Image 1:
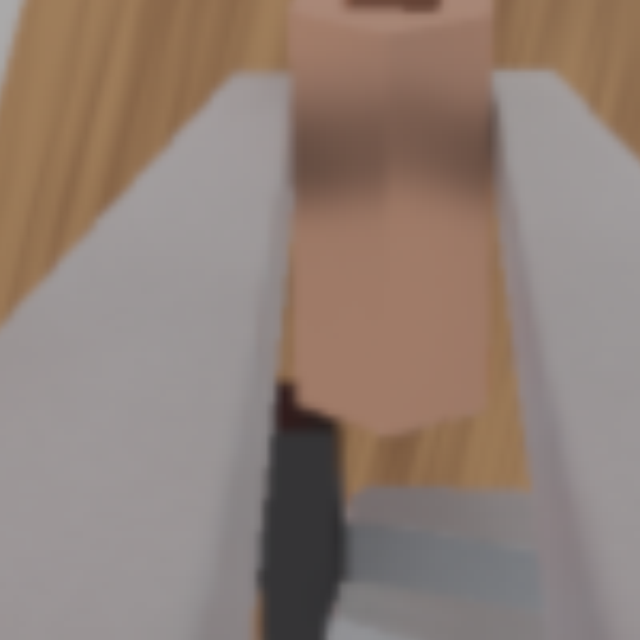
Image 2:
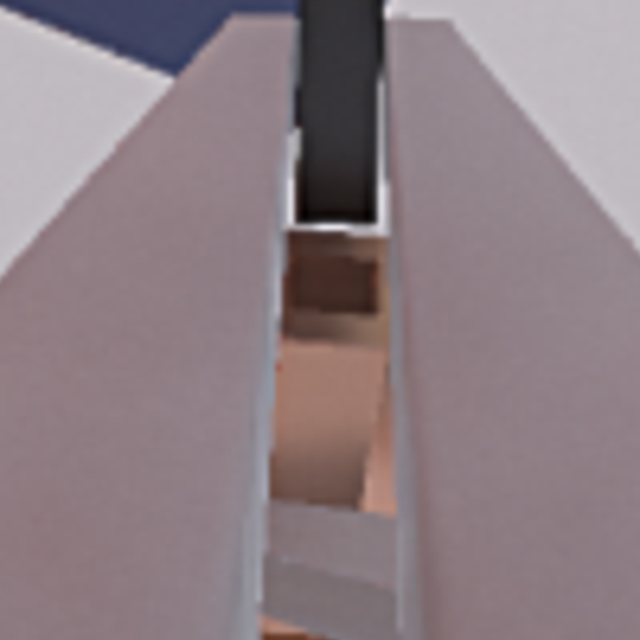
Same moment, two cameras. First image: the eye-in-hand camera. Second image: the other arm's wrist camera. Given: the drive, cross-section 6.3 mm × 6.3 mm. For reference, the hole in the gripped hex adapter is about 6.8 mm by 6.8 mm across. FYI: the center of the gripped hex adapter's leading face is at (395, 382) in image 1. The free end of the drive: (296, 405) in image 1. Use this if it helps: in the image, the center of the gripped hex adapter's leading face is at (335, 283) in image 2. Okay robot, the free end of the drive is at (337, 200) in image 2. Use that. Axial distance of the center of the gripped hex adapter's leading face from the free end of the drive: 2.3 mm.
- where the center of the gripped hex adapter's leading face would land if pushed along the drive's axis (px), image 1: (395, 408)
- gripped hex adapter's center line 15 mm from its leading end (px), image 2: (313, 433)
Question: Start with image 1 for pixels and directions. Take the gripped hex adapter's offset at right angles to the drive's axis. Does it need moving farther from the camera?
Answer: Yes.
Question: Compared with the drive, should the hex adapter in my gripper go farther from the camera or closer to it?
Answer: It should go farther from the camera.
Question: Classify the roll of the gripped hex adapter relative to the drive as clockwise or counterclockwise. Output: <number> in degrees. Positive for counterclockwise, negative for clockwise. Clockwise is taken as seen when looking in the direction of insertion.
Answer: 0
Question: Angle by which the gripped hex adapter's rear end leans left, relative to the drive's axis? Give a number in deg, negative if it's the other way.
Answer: -1
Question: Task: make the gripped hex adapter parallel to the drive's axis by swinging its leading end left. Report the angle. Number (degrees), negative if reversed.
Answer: -1
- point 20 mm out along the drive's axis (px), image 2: (333, 394)
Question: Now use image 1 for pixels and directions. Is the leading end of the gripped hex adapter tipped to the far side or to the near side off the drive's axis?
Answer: near side
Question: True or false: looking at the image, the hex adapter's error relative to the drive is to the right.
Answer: True
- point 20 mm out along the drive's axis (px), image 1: (285, 166)
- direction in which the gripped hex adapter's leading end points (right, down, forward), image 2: [0.13, -0.88, -0.45]
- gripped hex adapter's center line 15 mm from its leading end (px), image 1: (394, 192)
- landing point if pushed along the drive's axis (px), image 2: (336, 259)
